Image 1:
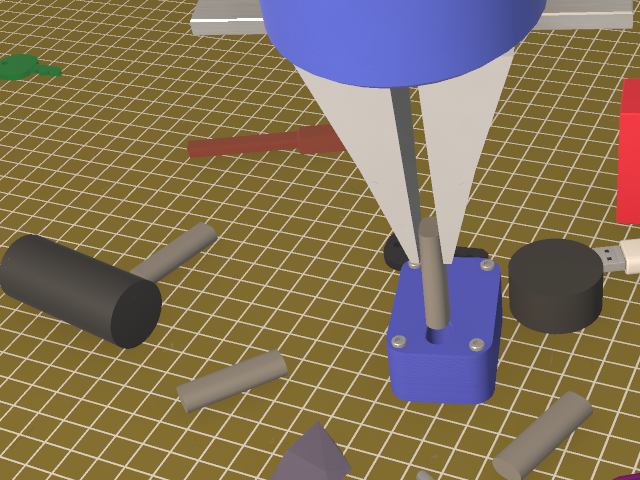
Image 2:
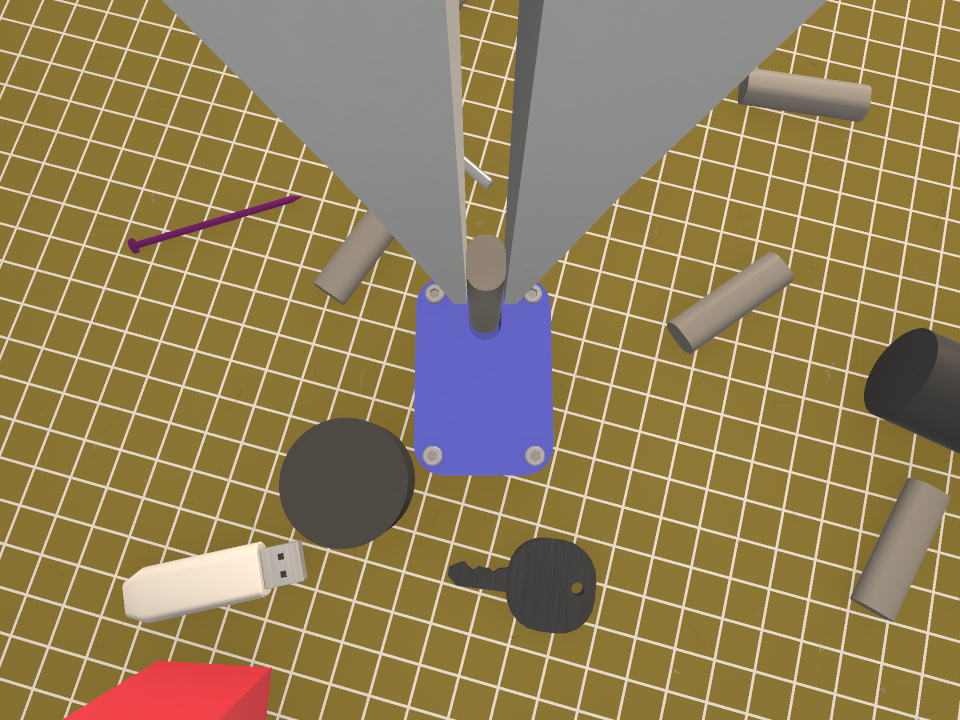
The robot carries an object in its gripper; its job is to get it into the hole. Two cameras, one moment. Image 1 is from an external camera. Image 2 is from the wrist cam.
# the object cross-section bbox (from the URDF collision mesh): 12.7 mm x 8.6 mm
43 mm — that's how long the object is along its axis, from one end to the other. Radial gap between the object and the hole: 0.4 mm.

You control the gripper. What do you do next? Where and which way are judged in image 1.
It's lined up and straight, so slide it straight in.

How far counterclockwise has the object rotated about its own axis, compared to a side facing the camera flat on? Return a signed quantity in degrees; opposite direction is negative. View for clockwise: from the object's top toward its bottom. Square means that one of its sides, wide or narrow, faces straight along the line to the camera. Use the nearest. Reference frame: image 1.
-9
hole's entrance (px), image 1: (439, 331)
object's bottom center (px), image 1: (438, 318)
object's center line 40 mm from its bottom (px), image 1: (431, 232)
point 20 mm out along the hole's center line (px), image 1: (435, 291)
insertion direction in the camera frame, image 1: [0.12, 0.80, 0.59]
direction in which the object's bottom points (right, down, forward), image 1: [0.12, 0.80, 0.59]
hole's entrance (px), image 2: (484, 317)
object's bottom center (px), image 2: (484, 311)
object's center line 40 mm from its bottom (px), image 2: (485, 266)
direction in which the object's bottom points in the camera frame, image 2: [0.00, 0.17, 0.99]
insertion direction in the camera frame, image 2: [0.00, 0.17, 0.99]
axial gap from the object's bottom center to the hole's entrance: 7.0 mm
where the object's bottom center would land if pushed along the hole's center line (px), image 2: (484, 317)
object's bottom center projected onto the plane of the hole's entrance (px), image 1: (439, 332)

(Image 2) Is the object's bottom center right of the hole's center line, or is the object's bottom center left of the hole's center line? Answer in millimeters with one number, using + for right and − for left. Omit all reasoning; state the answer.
-0.1

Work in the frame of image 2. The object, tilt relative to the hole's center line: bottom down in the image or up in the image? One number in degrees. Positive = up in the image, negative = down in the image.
0
